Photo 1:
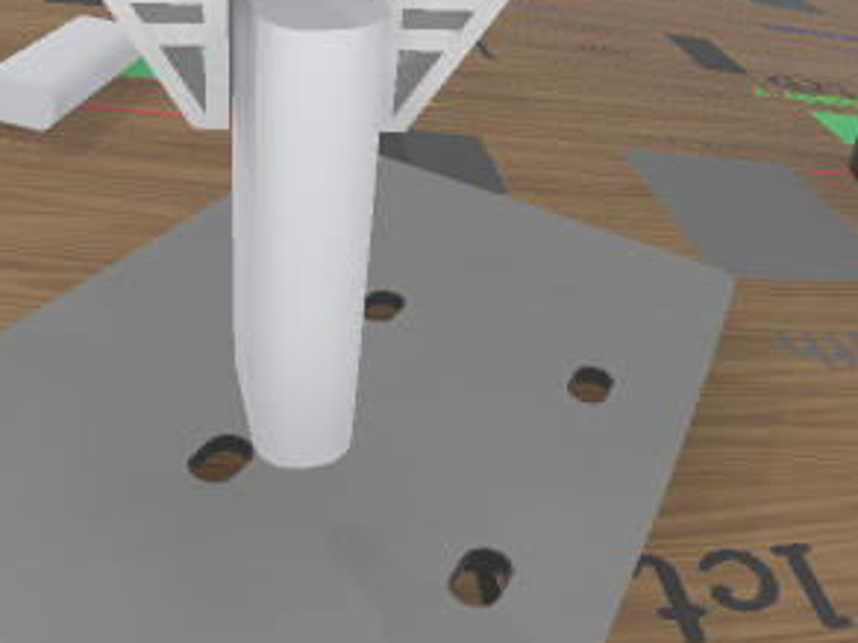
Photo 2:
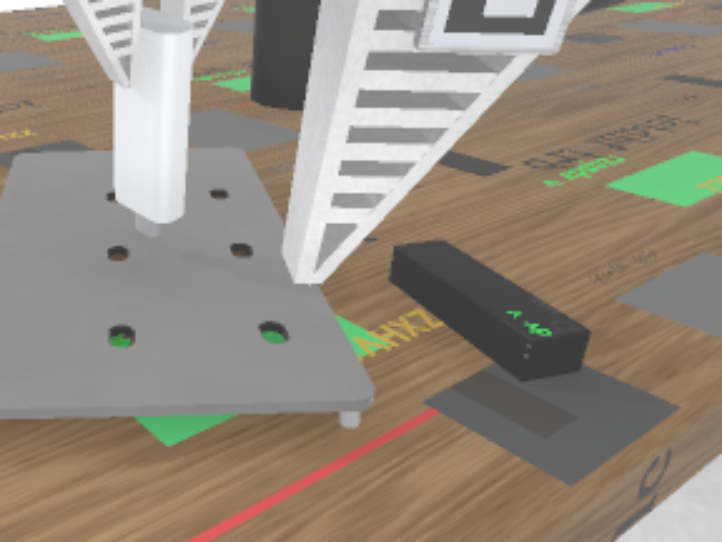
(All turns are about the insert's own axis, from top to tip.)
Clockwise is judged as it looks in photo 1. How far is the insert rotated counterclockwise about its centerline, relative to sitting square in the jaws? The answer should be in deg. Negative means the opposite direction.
11
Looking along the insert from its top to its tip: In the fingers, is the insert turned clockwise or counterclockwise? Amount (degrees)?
Counterclockwise, 11°
